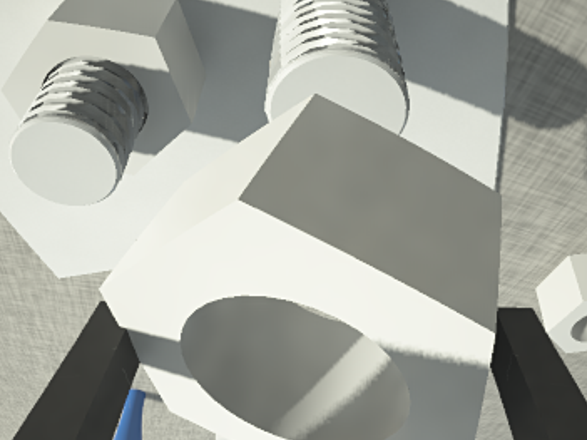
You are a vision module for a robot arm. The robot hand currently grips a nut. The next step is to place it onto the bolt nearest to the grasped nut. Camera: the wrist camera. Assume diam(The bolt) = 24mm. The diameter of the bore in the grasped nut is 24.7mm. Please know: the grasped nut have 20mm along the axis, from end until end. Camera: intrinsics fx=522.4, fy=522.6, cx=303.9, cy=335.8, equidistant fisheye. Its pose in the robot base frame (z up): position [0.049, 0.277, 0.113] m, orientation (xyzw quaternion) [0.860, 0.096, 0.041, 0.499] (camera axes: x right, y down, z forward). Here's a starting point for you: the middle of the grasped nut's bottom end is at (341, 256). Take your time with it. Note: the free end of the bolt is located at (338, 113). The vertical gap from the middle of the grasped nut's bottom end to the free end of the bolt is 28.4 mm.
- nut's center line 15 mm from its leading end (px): (305, 344)
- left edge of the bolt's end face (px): (270, 116)
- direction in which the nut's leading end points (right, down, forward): [0.30, -0.73, 0.61]
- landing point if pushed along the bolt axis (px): (337, 121)
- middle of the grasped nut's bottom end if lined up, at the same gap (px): (342, 247)
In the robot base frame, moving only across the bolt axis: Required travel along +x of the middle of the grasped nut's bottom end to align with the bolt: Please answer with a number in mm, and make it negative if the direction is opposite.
-0.3
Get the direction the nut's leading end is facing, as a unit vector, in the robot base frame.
[0.30, -0.10, -0.95]
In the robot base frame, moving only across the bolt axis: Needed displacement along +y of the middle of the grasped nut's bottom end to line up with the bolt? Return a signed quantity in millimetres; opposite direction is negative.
1.8
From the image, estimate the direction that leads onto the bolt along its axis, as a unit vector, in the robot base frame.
[0.00, 0.00, -1.00]
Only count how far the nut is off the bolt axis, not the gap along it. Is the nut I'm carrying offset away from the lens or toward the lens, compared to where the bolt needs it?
It's offset away from the lens.
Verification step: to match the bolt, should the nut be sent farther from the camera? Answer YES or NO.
NO
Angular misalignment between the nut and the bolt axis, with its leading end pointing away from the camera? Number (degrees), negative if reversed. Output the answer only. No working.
11
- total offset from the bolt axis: 1.8 mm
